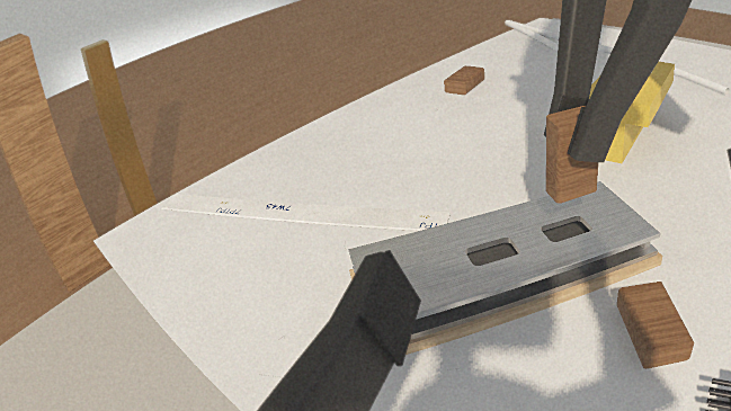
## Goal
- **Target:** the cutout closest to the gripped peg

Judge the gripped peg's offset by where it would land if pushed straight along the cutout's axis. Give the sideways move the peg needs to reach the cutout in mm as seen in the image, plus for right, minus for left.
-1.4 mm

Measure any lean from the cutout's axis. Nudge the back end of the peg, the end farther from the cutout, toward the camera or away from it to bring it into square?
Away from it

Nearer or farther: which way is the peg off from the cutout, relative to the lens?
Nearer

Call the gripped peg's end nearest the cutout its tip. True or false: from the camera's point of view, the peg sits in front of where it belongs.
True
